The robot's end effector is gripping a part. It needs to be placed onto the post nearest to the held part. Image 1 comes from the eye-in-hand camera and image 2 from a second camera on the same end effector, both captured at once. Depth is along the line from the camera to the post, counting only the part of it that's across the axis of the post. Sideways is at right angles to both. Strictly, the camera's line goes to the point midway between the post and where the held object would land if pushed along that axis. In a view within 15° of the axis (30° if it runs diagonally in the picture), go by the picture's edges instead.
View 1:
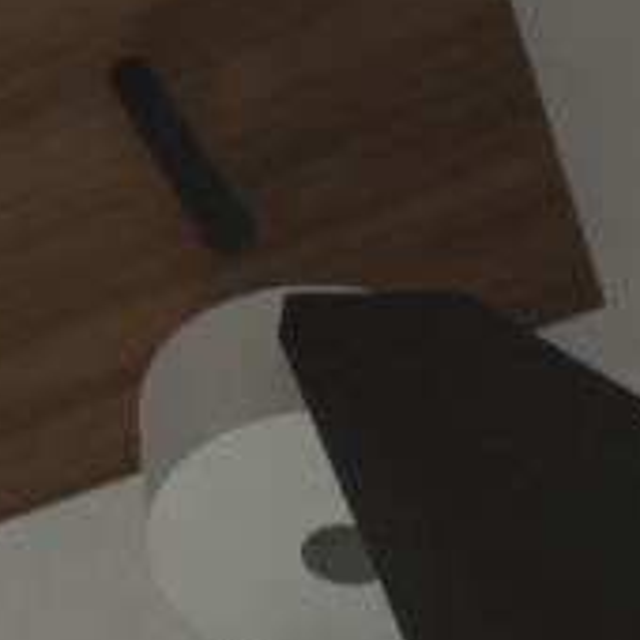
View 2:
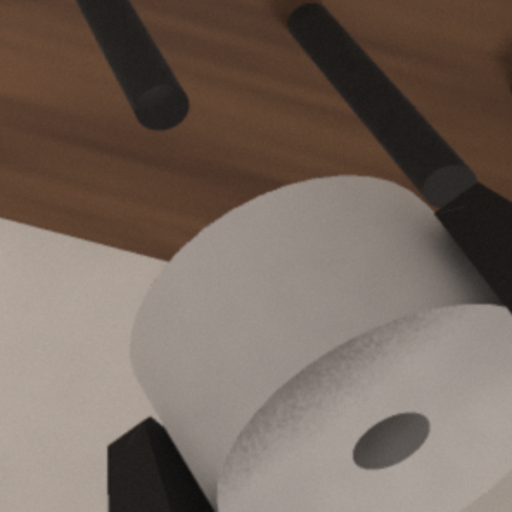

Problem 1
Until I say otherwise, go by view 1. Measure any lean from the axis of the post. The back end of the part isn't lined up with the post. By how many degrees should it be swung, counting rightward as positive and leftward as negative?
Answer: +13°
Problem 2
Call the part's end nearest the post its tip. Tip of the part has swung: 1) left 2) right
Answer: 2
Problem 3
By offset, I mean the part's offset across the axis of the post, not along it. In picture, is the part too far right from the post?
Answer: No
